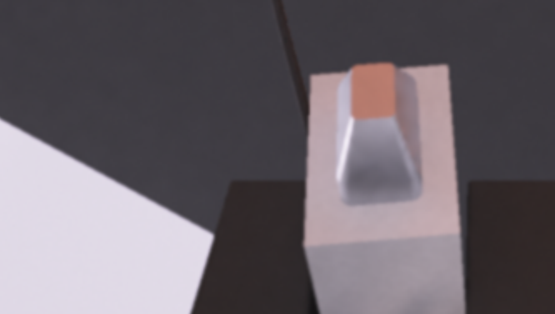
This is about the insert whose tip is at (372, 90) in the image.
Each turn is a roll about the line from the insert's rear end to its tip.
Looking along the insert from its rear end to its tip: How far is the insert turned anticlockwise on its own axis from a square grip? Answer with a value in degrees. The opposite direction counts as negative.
-5
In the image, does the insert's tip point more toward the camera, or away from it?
toward
